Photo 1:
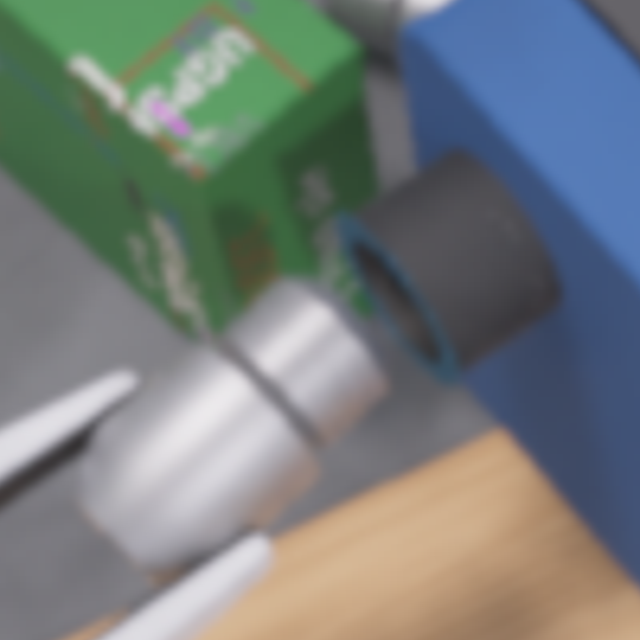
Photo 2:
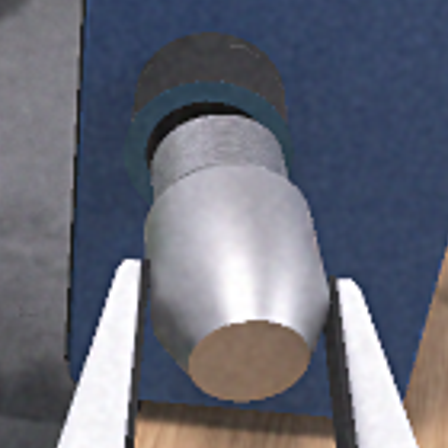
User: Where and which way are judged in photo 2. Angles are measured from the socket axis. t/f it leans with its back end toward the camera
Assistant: false
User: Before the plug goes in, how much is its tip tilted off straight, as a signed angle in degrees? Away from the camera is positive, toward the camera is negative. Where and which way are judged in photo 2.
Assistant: -6°
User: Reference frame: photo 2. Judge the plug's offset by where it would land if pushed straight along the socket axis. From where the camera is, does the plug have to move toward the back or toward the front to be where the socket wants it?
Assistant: back
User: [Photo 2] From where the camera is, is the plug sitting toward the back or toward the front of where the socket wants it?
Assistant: front
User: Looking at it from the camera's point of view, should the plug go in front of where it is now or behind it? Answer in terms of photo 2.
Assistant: behind
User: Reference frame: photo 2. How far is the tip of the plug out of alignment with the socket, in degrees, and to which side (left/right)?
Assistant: 6 degrees, left
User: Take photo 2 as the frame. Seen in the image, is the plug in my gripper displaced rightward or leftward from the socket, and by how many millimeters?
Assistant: Rightward, 0.9 mm
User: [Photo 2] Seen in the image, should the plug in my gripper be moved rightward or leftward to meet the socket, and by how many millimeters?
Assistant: Leftward, 0.9 mm
